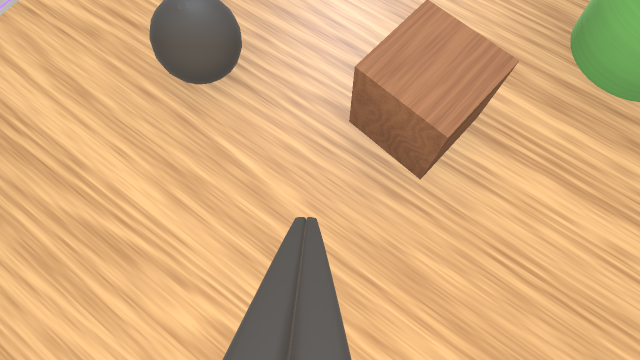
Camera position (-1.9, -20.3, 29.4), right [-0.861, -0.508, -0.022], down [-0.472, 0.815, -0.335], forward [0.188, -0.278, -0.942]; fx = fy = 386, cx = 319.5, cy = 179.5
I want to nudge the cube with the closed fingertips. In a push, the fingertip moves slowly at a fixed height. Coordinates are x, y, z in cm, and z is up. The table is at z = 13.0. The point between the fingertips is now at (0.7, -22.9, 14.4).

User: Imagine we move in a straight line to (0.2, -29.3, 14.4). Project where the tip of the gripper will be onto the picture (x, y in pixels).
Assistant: (391, 103)

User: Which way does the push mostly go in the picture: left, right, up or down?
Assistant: up

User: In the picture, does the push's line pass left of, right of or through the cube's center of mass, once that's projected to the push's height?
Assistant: Left of it

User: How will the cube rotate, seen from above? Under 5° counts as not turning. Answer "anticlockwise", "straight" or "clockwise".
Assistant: clockwise

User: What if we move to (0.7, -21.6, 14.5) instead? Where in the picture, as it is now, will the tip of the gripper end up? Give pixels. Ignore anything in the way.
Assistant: (289, 248)

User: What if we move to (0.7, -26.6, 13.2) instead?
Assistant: (350, 158)
